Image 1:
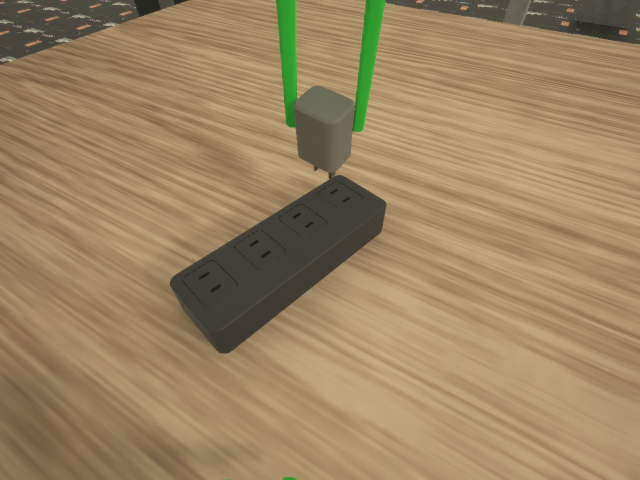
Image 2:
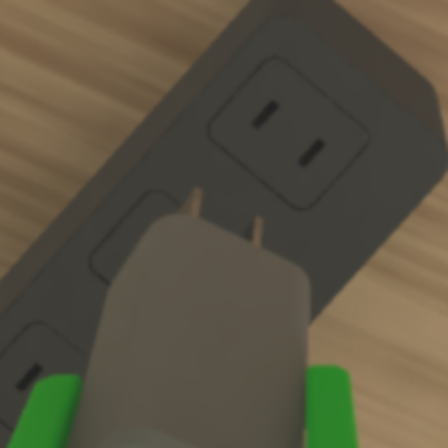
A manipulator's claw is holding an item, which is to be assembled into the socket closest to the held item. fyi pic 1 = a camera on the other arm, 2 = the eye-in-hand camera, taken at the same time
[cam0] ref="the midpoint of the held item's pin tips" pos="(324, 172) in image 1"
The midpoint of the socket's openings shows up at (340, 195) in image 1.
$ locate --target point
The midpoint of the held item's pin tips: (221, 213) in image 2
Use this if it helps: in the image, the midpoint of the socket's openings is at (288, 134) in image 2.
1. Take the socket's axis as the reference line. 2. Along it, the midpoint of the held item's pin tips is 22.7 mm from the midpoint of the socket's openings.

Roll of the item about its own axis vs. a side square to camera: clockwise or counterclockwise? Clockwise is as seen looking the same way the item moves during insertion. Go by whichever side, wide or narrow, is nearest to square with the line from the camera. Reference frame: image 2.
Clockwise
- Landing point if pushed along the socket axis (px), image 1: (324, 197)
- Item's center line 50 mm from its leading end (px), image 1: (324, 112)
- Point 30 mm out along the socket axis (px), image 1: (341, 161)
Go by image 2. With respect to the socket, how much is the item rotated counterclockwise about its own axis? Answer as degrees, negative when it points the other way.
10.0
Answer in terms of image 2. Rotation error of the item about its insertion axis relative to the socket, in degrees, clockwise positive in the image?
-10.0
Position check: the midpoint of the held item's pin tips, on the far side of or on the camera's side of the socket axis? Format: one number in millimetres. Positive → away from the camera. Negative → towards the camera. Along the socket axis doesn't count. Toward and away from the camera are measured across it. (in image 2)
4.9
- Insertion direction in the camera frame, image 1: [0.00, 0.68, 0.74]
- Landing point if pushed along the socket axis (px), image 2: (232, 150)
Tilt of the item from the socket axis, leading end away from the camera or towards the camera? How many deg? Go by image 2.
Towards, 10.5°
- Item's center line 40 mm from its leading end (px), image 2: (191, 414)
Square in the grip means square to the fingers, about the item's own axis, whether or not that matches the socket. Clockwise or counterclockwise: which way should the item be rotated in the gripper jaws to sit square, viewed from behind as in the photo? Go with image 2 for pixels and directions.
Counterclockwise
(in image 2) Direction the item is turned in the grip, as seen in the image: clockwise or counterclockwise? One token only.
clockwise
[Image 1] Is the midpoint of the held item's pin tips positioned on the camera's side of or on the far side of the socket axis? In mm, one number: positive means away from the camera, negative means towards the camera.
-3.0
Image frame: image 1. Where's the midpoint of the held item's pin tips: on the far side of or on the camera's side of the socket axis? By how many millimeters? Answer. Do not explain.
Camera's side, 3.0 mm
